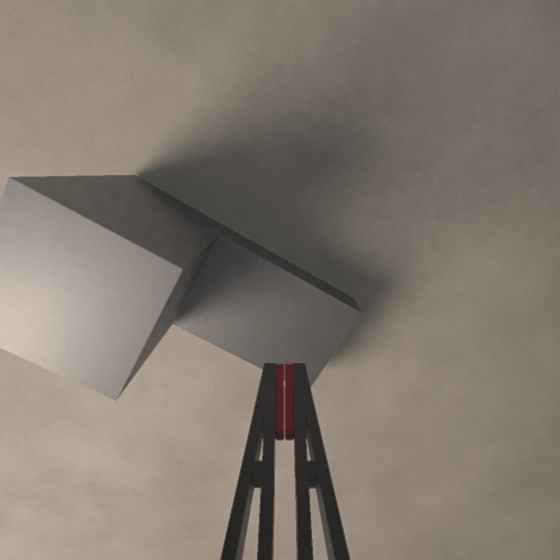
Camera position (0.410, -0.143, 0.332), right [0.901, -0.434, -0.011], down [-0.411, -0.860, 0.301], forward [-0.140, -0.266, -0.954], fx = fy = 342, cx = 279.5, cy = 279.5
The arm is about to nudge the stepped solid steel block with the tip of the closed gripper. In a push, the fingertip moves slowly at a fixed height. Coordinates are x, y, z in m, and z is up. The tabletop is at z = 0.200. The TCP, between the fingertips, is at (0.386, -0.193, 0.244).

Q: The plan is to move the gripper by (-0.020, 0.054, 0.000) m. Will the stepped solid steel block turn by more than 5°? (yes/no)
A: yes

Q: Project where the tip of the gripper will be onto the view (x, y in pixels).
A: (124, 232)
